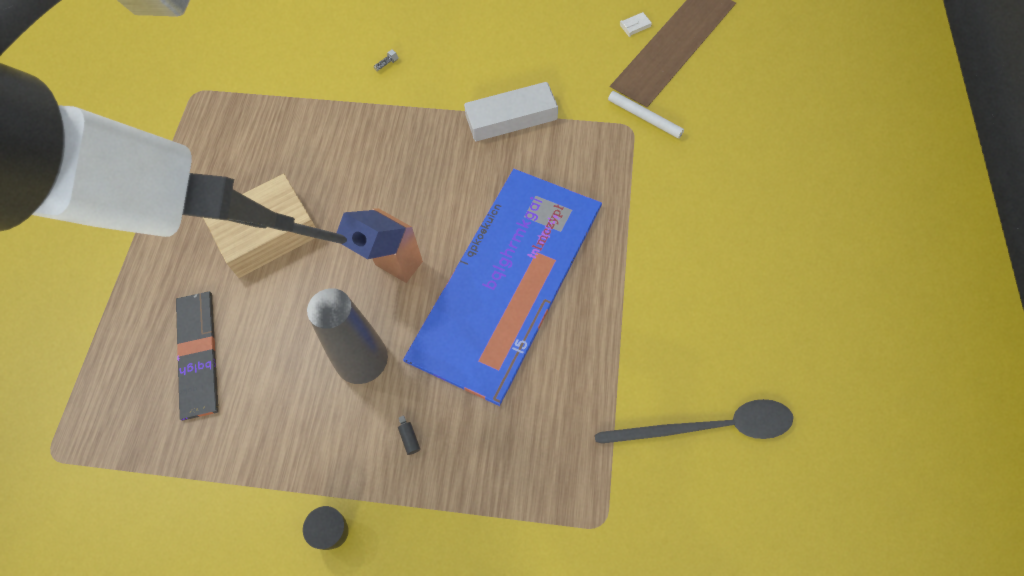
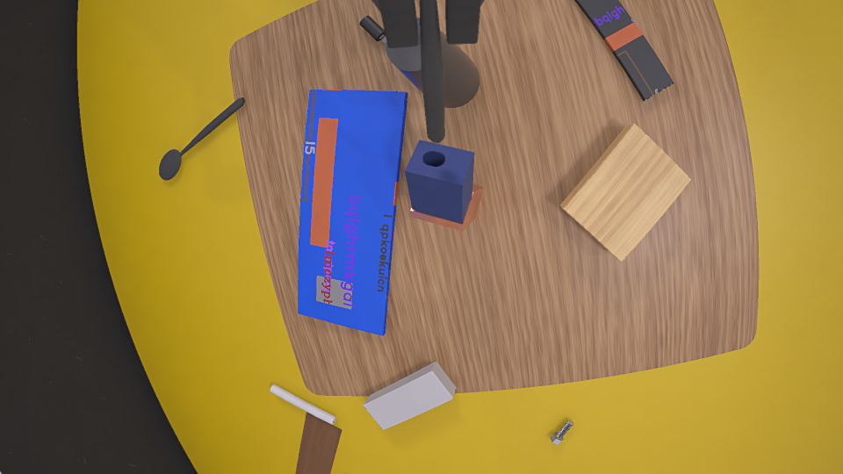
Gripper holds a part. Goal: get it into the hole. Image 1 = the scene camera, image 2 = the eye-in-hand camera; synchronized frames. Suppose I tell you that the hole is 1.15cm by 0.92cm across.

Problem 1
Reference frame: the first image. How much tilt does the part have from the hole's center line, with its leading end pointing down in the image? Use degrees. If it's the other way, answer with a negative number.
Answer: 12.3
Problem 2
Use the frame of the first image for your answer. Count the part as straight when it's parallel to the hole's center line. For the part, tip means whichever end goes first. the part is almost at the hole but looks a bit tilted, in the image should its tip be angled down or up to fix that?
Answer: its tip should be angled up.
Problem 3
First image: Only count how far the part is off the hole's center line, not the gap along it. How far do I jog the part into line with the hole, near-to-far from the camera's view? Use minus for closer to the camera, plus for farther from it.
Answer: -1.7 mm
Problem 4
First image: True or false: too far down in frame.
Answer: False
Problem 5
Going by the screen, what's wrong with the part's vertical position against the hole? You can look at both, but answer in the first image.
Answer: It's high
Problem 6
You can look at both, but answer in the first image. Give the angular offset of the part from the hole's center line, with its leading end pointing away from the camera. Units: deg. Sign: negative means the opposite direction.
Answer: 2.2
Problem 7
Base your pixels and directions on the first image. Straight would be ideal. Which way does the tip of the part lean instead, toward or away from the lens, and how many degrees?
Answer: Away from the lens, 2.2°
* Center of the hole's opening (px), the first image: (359, 239)
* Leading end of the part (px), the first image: (343, 239)
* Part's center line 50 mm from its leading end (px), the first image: (296, 228)
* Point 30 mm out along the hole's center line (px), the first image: (332, 243)
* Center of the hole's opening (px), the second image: (433, 158)
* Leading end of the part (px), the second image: (436, 139)
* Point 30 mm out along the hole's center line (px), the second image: (430, 116)
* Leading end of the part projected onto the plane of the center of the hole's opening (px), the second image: (437, 159)
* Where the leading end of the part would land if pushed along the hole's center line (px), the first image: (356, 237)
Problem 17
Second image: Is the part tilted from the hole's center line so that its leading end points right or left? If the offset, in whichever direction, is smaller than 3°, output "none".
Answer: none
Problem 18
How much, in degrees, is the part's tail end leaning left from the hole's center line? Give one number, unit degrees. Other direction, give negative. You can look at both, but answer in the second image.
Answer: -0.4
